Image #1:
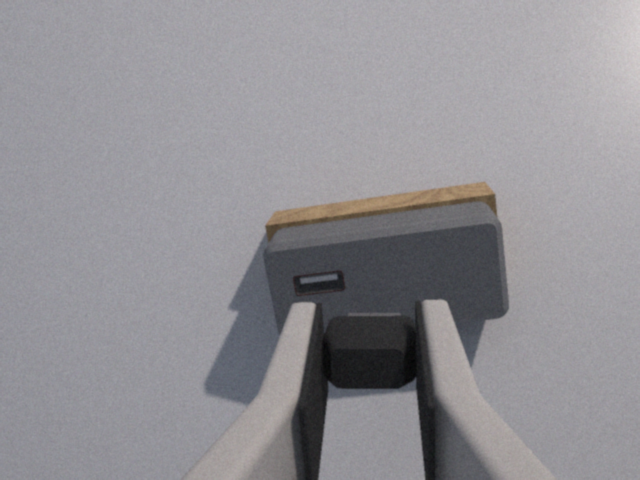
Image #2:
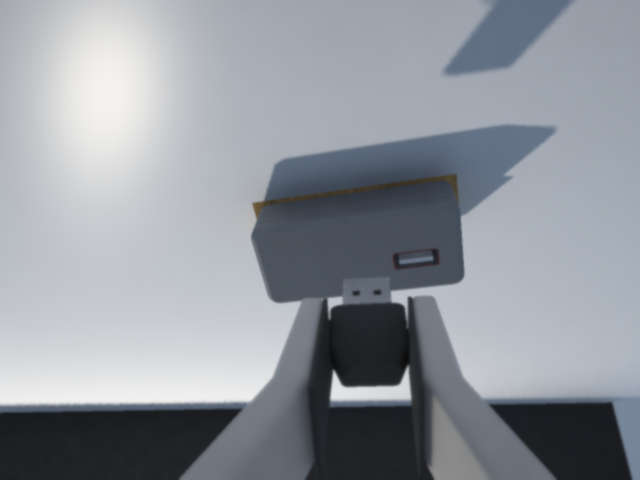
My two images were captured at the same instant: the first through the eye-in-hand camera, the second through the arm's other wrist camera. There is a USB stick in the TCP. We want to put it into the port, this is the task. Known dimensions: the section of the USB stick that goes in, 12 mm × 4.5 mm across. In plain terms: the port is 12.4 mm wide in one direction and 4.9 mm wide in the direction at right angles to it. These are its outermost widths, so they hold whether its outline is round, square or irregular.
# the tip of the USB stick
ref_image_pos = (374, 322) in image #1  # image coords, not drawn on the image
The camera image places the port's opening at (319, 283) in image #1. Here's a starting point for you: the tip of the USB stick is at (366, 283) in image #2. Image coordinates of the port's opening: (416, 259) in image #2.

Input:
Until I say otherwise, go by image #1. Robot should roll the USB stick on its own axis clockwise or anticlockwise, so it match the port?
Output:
anticlockwise

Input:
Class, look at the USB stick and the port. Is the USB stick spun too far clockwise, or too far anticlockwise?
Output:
clockwise

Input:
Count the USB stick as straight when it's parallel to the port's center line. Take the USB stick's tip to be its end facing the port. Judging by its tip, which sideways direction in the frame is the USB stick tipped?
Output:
Right

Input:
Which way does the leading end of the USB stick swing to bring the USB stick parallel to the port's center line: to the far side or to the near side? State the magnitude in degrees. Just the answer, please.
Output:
7° to the near side

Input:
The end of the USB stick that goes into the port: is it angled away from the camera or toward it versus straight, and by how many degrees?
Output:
Away from the camera, 7°

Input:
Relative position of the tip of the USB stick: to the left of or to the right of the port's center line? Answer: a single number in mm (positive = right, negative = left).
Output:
14.5

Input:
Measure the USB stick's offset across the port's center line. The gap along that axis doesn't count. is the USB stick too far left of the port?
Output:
no

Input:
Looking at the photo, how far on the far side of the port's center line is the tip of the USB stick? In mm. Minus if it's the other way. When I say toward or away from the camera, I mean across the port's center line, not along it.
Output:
0.8
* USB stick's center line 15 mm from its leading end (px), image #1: (371, 343)
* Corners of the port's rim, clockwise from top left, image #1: (293, 277), (341, 271), (344, 289), (297, 295)
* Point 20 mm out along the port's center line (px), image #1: (310, 314)
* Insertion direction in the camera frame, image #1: [0.10, -0.28, 0.96]
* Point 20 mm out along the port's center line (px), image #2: (422, 301)
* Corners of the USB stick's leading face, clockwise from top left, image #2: (342, 278), (389, 276), (389, 289), (343, 291)
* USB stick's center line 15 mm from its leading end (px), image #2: (368, 326)
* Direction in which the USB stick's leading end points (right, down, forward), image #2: [0.04, -0.61, 0.79]
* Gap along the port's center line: 16.7 mm
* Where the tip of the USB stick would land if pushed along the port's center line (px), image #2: (366, 250)
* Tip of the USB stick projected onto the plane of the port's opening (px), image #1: (374, 295)
